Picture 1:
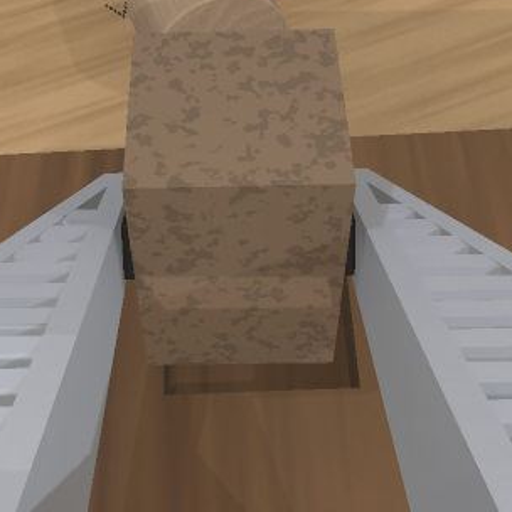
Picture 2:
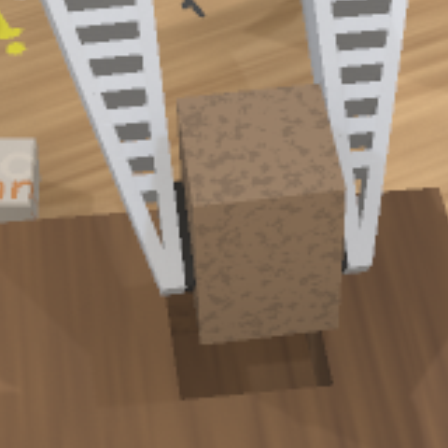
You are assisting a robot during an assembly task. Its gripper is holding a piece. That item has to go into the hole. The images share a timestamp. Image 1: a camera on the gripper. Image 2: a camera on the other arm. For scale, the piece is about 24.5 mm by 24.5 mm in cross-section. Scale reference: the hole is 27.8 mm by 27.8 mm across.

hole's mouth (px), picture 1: [257, 304]
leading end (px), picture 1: [237, 285]
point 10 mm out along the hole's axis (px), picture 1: [255, 269]
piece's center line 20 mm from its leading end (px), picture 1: [236, 196]
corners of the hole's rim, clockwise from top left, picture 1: [168, 232], [341, 224], [360, 387], [163, 394]
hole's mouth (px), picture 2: [246, 333]
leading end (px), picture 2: [259, 283]
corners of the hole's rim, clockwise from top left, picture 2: [163, 283], [307, 271], [333, 385], [180, 400]
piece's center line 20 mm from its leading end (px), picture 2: [259, 210]
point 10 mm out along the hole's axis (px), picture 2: [248, 298]
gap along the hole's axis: 10 mm
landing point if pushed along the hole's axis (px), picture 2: [257, 320]
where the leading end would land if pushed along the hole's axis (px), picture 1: [241, 322]
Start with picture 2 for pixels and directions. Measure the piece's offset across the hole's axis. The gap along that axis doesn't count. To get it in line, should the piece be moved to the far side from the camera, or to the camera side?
To the camera side, 3 mm.
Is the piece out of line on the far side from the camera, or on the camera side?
On the far side from the camera, 3 mm.
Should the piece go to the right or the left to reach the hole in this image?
The left
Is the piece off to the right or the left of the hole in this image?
The right
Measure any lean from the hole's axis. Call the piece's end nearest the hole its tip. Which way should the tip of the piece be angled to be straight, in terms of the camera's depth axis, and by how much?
Toward the camera, 3°
